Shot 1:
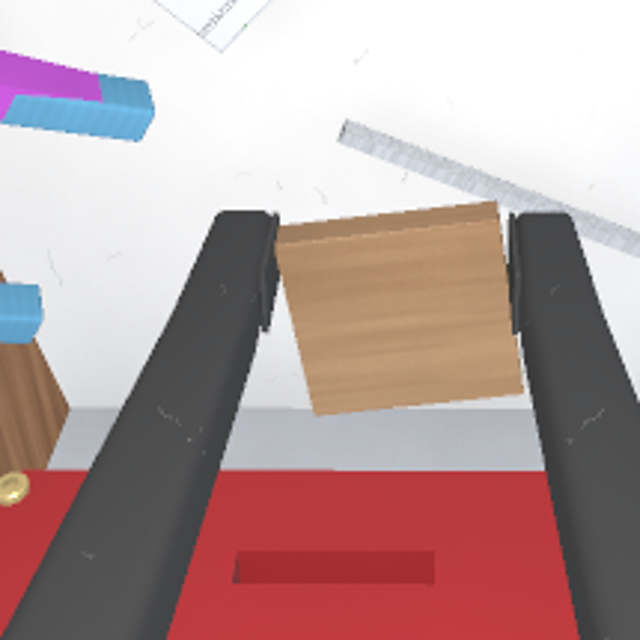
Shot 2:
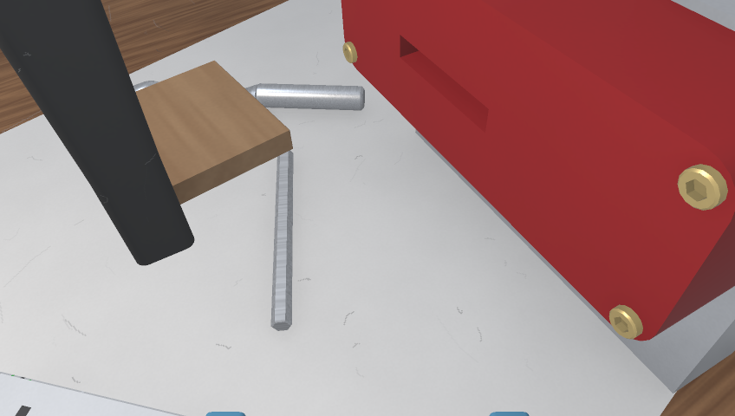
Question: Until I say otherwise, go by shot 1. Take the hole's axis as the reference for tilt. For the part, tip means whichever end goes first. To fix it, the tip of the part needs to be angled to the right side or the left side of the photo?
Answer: It needs to be angled to the left side.
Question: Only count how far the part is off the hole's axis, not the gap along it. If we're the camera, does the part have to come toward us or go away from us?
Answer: away from us
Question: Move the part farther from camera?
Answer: Yes
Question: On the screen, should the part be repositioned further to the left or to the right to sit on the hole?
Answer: It should be repositioned further to the left.
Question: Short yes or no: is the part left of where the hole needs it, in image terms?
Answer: No
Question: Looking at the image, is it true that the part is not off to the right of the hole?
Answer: No
